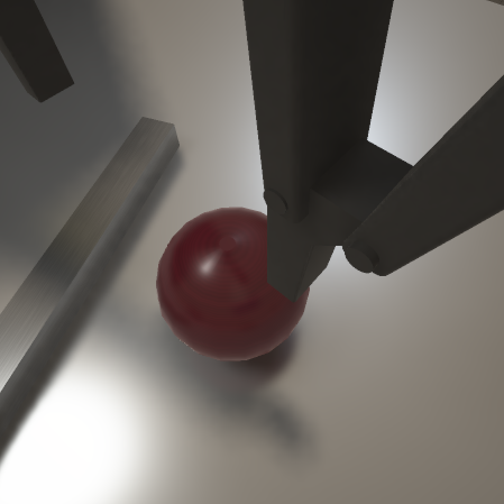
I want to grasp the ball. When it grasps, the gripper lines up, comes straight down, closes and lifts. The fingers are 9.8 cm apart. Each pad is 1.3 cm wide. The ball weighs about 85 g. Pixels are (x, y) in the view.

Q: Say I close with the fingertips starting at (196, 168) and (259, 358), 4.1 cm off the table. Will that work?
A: Yes
